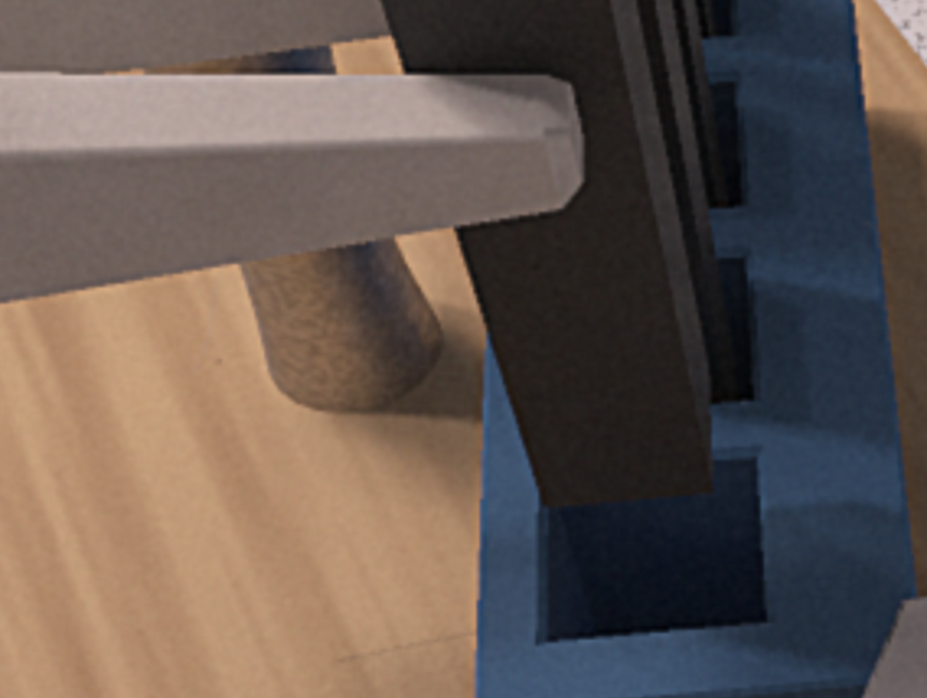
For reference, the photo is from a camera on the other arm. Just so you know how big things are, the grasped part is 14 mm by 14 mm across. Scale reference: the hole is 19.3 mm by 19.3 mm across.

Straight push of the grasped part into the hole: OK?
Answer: Yes. It's lined up and straight, so guide it straight in.
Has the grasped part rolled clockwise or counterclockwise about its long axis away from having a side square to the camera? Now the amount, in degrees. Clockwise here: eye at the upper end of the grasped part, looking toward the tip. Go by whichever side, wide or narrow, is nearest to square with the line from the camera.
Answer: clockwise, 10°
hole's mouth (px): (653, 541)
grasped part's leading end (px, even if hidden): (629, 442)
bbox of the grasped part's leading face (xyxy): [553, 381, 706, 506]
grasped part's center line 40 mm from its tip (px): (530, 55)
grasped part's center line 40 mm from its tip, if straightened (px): (533, 57)
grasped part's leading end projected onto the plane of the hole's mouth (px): (654, 540)
